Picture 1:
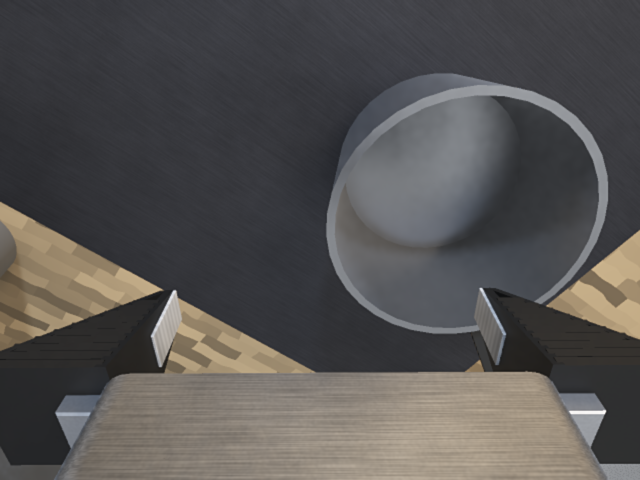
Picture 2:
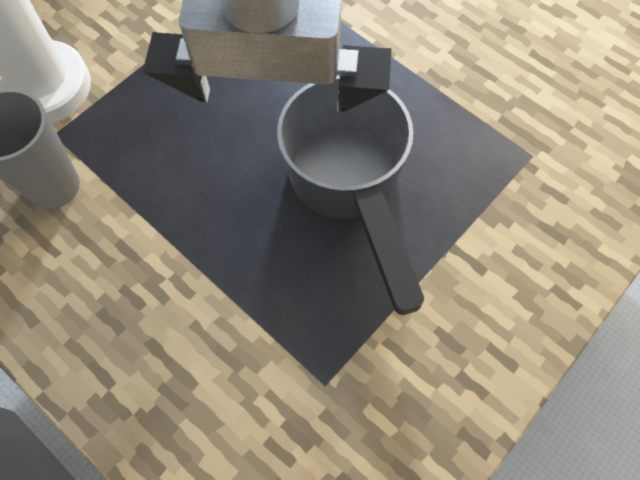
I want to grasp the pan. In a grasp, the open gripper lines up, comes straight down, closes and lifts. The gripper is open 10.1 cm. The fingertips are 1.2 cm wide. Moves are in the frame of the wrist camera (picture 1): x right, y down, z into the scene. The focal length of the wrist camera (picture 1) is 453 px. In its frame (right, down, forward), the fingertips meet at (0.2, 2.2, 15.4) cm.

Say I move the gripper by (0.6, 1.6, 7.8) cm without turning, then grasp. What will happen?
A finger hits the pan on the way in.
